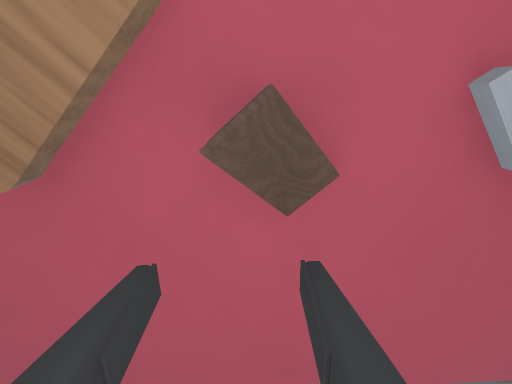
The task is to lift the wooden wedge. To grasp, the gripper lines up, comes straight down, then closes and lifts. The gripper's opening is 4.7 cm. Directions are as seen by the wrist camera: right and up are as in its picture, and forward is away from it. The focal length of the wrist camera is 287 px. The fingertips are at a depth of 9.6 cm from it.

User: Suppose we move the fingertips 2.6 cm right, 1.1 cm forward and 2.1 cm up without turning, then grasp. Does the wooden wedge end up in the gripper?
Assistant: No.

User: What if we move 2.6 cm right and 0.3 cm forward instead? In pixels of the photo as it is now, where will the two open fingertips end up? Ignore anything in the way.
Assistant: (238, 276) and (374, 272)

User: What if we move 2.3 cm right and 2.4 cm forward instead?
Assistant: (232, 261) and (345, 258)
